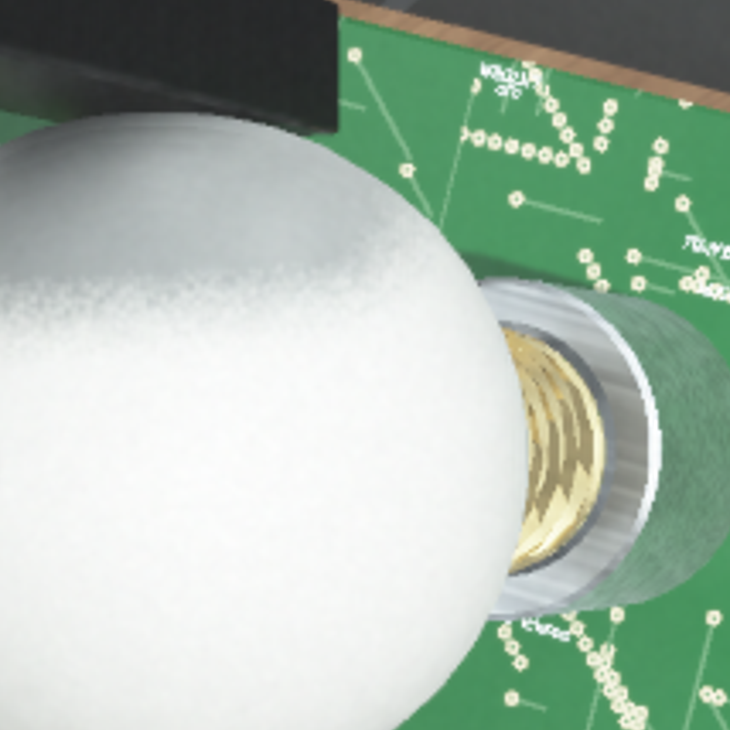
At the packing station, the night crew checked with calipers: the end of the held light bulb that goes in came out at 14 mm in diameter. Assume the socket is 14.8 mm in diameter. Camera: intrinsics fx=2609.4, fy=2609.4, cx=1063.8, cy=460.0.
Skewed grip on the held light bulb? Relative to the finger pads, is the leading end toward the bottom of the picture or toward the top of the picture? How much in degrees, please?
Up, 1°

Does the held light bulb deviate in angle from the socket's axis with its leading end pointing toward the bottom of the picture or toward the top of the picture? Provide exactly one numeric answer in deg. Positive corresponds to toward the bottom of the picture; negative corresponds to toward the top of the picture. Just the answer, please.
-1

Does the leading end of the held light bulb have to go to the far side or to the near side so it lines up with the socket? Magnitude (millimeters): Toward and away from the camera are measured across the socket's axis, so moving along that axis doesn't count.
Far side, 2 mm
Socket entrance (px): (496, 449)
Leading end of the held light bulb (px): (496, 450)
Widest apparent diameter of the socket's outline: 257 px
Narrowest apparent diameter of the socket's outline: 235 px
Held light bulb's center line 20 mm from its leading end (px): (313, 456)
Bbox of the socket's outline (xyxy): [380, 321, 615, 576]
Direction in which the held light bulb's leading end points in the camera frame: [0.23, -0.02, 0.97]
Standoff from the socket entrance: 3 mm
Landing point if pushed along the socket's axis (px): (521, 451)
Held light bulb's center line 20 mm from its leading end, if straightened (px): (312, 449)
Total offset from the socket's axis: 2 mm
